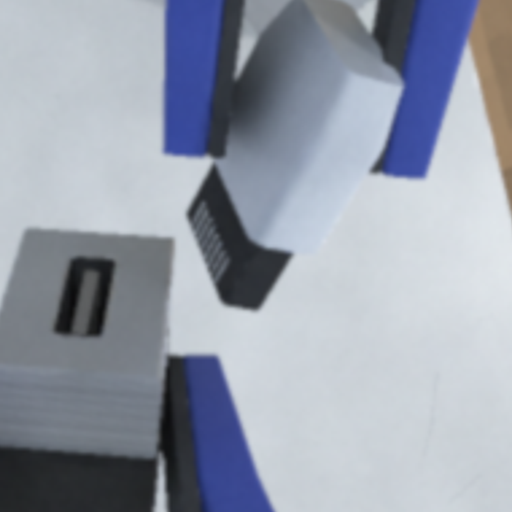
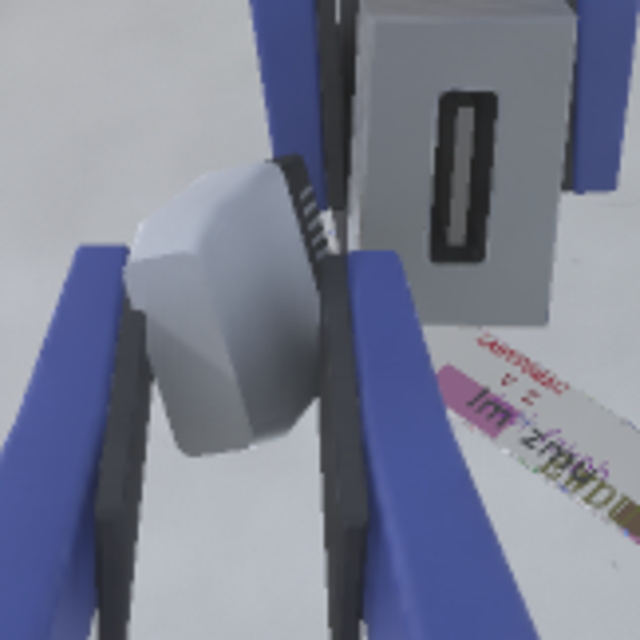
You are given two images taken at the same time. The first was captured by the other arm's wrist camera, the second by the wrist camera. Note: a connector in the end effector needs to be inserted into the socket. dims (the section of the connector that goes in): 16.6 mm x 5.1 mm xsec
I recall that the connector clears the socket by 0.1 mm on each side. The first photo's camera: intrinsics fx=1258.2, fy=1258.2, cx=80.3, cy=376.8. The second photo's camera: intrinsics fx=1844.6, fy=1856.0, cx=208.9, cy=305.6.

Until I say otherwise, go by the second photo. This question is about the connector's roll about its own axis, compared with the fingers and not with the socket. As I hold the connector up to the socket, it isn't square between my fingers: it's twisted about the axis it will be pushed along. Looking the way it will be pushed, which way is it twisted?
Counterclockwise
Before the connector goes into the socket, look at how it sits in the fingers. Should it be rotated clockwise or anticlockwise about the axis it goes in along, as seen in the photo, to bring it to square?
It should be rotated clockwise.
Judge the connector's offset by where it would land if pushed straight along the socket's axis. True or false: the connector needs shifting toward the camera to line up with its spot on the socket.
True
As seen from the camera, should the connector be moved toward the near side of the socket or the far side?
near
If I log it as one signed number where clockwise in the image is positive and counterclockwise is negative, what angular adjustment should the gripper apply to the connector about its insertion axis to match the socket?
19°
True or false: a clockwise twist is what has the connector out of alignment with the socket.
False
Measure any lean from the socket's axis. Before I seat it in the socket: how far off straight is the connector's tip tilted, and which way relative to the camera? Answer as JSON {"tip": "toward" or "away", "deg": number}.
{"tip": "away", "deg": 10}
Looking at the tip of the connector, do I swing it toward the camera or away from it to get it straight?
Toward
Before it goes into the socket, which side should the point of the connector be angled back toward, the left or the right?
It should be angled back toward the left.
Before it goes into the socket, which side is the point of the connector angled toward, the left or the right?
It's angled toward the right.
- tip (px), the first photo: [220, 261]
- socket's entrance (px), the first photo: [85, 295]
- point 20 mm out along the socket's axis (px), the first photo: [89, 127]
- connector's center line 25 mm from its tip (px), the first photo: [328, 73]
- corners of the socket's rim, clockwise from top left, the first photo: [70, 256], [116, 259], [102, 338], [51, 334]
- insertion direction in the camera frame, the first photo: [-0.02, 0.82, 0.58]
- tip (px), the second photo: [302, 243]
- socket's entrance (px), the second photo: [462, 179]
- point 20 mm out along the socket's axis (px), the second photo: [496, 264]
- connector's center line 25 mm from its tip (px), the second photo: [207, 337]
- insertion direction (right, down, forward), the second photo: [-0.01, -0.41, 0.91]
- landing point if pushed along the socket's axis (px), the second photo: [300, 233]
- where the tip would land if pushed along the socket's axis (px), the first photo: [219, 279]
